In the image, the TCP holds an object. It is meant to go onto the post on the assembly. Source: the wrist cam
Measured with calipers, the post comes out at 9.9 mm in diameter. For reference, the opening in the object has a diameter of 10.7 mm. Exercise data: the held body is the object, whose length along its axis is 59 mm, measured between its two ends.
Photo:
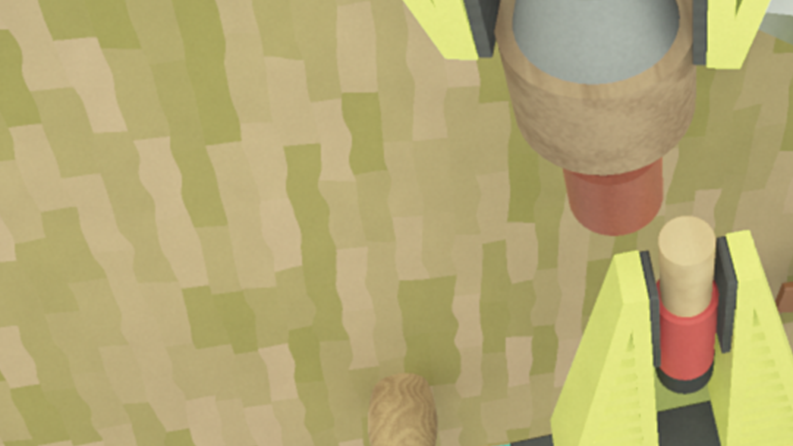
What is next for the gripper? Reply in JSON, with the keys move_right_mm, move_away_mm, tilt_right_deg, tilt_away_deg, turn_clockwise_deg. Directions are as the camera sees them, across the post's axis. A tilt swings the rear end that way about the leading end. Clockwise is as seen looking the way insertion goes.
{"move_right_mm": 12.0, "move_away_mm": -7.3, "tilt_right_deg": 0, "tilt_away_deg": 1, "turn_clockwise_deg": 0}
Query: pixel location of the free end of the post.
[687, 240]
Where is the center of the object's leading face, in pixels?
[616, 195]
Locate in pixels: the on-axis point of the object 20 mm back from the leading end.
[608, 130]
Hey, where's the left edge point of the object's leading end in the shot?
[568, 197]
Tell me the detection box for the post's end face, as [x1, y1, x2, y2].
[658, 216, 715, 265]
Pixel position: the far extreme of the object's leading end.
[615, 156]
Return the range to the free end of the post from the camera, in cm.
17.7 cm
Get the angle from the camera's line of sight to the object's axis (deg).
31.2
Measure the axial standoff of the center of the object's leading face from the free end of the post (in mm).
4
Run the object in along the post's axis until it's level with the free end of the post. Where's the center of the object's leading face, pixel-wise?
[617, 207]
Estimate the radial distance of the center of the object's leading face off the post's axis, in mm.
14
